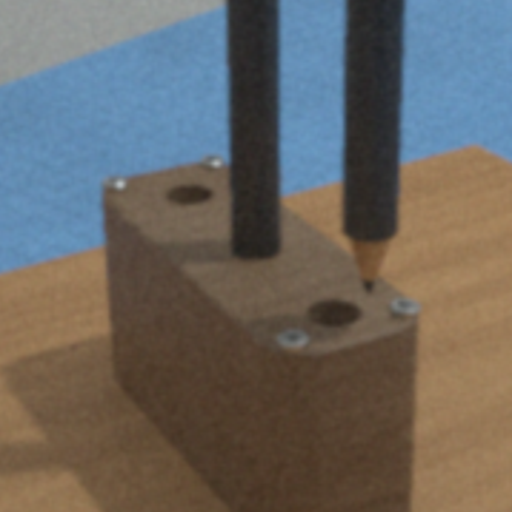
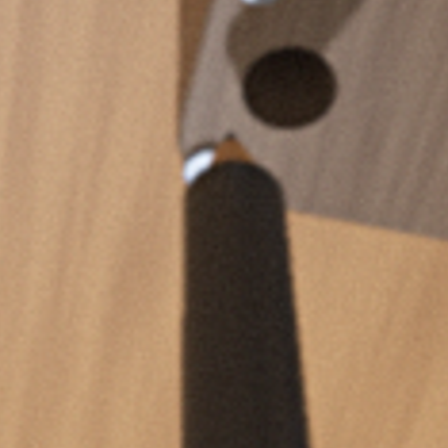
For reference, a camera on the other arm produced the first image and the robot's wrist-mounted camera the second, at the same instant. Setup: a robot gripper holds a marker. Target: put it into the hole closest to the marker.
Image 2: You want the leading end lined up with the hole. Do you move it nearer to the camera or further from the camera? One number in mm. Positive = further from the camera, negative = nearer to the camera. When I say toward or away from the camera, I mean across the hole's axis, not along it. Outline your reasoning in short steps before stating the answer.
Image 2: leading end at (230, 136), hole at (289, 89)
Image 1: leading end at (368, 292), hole at (334, 312)
Let g be the gap along the axis, d the offset away from image 2's camera, and s the offset to the right in image 2
s ≈ -8.4 mm
In image 2 it looks 5.1 mm out along the axis: 0.49 g + 0.87 d + 0.04 s = 5.1
In image 1 it looks 4.8 mm out along the axis: 0.87 g + 0.38 d + 0.31 s = 4.8
Solving: g = 7.7 mm, d = 1.9 mm
=> -1.9
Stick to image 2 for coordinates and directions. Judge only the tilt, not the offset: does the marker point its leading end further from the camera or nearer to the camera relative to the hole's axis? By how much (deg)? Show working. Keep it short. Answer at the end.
Leading end at (230, 136)
50 mm back along its center line: (243, 394)
If it were straight, that would be at (243, 394)
The difference has a component of 0.0 px nearer to the camera
At about 7.56 px/mm, that's 0.0 / 7.56 = 0.0 mm
Its tail end leans asin(0.0 / 50) = 0° that way
=> 0 degrees
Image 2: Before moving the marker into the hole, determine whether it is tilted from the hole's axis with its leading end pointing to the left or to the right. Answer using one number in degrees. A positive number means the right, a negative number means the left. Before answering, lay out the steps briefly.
Leading end at (230, 136)
50 mm back along its center line: (243, 394)
If it were straight, that would be at (243, 394)
The difference has a component of 0.0 px to the right
At about 9.97 px/mm, that's 0.0 / 9.97 = 0.0 mm
Its tail end leans asin(0.0 / 50) = 0° that way
=> 0
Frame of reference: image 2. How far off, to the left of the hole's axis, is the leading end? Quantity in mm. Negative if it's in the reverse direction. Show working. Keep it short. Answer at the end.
Leading end at (230, 136), hole at (289, 89)
Gap along the axis ≈ 7.6 mm
Pushed straight in, it lands at (228, 107)
Its miss has a component of 62.1 px to the left
Scale that way ≈ 7.43 px/mm
Offset = 62.1 / 7.43 = 8.4 mm
=> +8.4
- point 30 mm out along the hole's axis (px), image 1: (335, 195)
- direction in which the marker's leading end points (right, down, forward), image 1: [-0.01, 0.91, 0.42]
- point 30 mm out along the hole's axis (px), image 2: (305, 215)
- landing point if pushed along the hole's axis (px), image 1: (368, 321)
